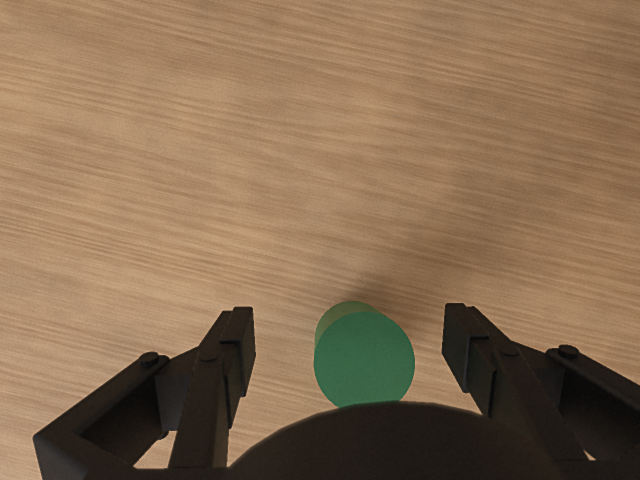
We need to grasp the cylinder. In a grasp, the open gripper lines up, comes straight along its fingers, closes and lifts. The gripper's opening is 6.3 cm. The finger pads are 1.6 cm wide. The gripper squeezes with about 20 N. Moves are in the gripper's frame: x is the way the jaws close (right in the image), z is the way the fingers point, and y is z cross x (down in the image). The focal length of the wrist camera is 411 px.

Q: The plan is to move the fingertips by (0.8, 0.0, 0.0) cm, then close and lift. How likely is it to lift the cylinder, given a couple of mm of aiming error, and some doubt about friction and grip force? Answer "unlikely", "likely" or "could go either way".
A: unlikely

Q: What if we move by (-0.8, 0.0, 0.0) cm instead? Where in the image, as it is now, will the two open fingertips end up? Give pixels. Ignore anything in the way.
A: (229, 332) and (417, 329)

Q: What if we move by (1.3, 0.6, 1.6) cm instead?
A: (297, 325) and (464, 322)
